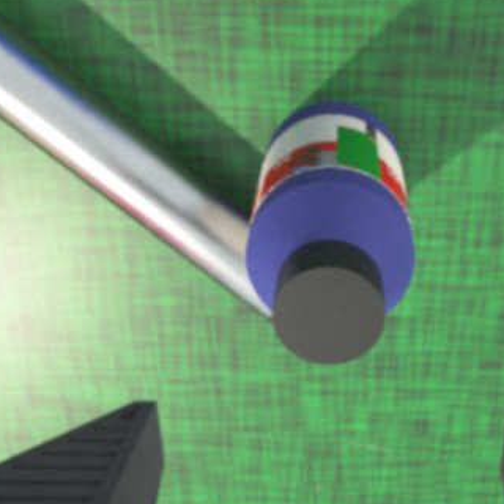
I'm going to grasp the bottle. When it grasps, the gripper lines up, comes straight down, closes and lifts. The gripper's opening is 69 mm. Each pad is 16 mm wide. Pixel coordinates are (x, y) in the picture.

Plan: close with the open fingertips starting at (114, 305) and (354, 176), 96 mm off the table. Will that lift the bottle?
No.
